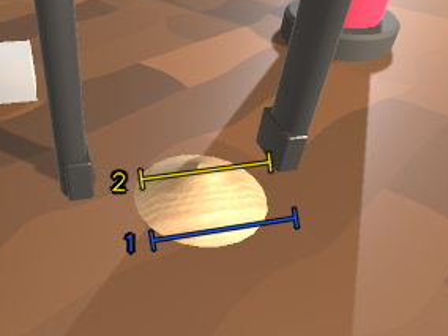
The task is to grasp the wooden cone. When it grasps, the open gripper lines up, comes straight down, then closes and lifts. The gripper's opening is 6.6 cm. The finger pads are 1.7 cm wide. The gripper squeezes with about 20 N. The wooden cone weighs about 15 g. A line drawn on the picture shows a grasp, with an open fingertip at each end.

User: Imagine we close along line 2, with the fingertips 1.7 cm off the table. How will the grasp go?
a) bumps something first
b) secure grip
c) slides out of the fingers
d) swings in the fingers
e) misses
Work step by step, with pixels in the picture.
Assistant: Open fingertips: (141, 179) and (269, 162)
Way in: clear.
The fingers overlap it by 0.2 cm from their tips.
They meet a corner or a slope.
That's too steep for friction to hold.
Answer: c
